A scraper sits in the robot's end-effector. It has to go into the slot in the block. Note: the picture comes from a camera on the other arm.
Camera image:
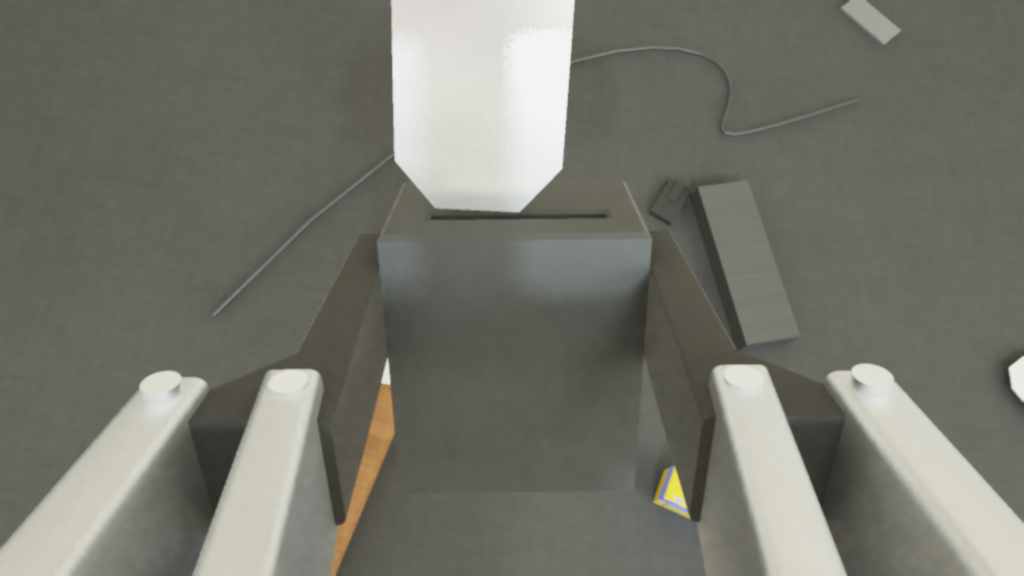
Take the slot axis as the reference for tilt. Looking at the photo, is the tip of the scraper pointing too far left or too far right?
It's pointing too far left.

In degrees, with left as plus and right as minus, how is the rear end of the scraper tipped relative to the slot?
-3°

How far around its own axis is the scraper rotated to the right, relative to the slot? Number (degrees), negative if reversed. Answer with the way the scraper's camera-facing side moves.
-1

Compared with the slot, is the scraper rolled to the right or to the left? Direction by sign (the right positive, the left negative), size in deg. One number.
-1

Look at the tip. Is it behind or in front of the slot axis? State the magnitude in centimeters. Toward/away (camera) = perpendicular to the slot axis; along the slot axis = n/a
0.13 cm behind

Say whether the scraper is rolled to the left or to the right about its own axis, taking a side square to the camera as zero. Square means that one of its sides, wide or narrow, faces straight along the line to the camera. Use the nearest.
Left

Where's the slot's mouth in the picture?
(518, 214)

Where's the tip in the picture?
(477, 209)

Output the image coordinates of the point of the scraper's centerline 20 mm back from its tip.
(480, 89)

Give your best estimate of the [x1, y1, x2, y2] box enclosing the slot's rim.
[429, 210, 608, 218]

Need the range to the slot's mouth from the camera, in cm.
12.8 cm

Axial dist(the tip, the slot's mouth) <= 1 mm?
Yes

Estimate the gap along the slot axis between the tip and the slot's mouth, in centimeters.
0.05

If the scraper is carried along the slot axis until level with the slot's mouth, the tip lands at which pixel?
(477, 212)
